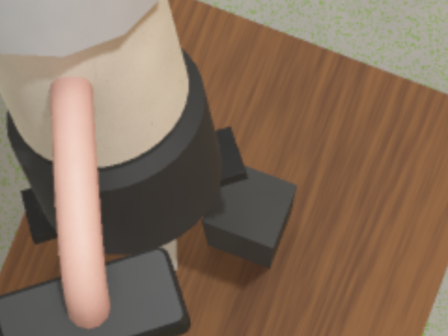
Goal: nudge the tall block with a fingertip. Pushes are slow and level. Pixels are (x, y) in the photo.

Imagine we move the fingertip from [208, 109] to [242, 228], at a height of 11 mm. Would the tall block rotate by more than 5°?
Yes.
